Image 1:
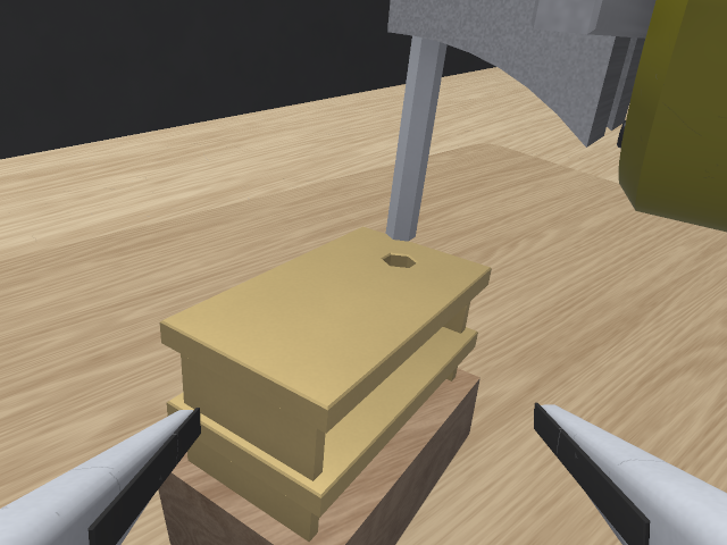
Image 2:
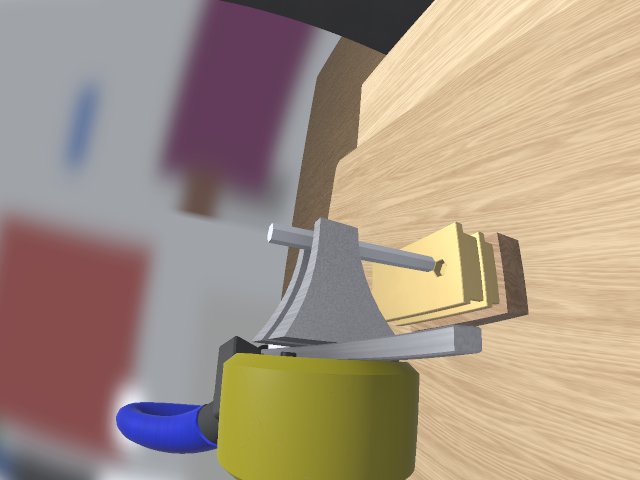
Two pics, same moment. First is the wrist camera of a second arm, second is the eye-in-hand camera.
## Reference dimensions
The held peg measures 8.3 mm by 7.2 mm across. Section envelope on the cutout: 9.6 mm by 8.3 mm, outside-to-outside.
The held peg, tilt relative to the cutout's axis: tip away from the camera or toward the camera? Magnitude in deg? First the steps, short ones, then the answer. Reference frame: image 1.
If it were straight, the held peg would be seen about 69° from end-on
It's seen about 66° from end-on
Its tail end leans 69 - 66 = 3° toward the camera, so its tip points away from the camera
So: away, 3°

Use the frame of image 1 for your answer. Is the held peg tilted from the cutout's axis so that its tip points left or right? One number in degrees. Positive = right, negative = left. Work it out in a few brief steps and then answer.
Tip at (400, 235)
30 mm back along its center line: (416, 125)
If it were straight, that would be at (414, 124)
The difference has a component of 2.4 px right
At about 4.01 px/mm, that's 2.4 / 4.01 = 0.6 mm
Its tail end leans asin(0.6 / 30) = 1° that way, so its tip points left
So: -1

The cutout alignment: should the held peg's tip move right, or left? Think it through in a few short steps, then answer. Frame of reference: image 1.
Tip at (400, 235), cutout at (399, 260)
Gap along the axis ≈ 7.4 mm
Pushed straight in, it lands at (397, 259)
Its miss has a component of 2.3 px left
Scale that way ≈ 3.57 px/mm
Offset = 2.3 / 3.57 = 0.6 mm
So: right
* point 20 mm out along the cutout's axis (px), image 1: (408, 191)
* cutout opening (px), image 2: (439, 268)
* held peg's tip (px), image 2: (430, 264)
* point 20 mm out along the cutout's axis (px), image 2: (412, 261)
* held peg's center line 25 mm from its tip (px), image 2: (393, 257)
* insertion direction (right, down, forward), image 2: [0.89, 0.23, 0.39]
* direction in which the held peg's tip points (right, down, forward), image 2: [0.90, 0.18, 0.39]
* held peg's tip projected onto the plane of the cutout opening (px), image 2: (439, 267)

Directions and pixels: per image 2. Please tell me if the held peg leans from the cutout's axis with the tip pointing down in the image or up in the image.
up

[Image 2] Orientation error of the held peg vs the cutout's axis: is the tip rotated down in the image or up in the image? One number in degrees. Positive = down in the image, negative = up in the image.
-3
